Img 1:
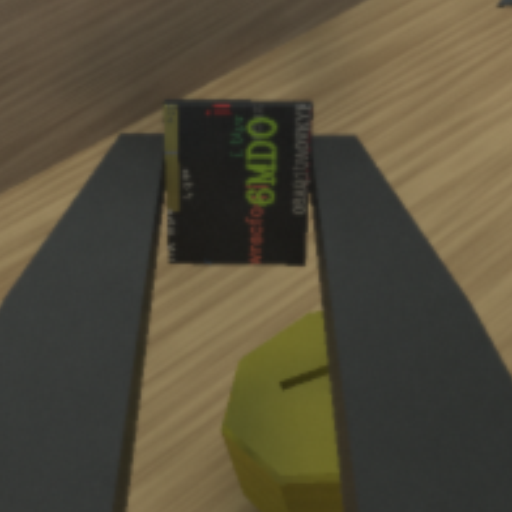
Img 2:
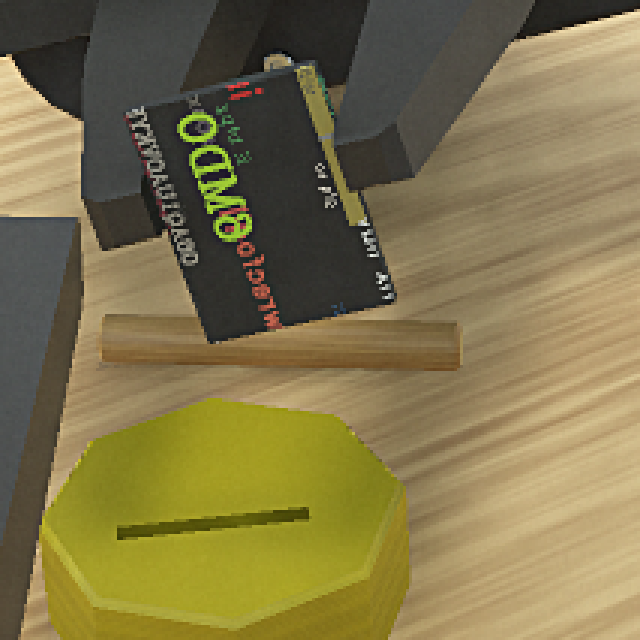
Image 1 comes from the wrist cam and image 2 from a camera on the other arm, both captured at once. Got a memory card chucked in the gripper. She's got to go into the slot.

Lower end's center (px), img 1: [237, 262]
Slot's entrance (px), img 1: [342, 364]
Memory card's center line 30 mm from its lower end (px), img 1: [238, 113]
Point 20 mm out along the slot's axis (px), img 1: [317, 276]
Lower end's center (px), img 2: [302, 320]
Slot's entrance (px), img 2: [213, 523]
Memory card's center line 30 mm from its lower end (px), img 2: [224, 101]
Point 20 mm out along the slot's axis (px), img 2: [201, 392]
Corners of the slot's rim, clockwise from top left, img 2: [117, 527], [308, 507], [310, 519], [117, 540]
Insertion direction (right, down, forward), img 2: [0.06, 0.90, 0.44]
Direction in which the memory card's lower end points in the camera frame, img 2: [0.31, 0.90, 0.31]
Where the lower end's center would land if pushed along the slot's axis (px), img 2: [315, 510]
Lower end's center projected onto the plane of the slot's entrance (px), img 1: [277, 389]
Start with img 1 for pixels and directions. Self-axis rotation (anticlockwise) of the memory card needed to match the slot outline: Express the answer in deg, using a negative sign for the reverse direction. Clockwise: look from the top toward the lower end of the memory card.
13
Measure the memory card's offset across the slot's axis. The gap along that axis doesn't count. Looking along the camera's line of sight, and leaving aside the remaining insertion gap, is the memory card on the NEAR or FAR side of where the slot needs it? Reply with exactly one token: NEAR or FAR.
NEAR
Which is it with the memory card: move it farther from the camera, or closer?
Move it farther from the camera, 2 mm.
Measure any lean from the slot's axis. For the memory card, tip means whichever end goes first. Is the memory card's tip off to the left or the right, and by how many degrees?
The left, 15°
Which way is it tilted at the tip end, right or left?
left
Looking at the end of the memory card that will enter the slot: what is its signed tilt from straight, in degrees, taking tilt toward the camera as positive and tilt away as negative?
-7°
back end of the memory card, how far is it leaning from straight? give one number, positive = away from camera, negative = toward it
-7°
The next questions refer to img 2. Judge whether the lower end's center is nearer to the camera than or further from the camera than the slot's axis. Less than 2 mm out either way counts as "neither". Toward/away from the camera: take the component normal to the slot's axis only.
neither
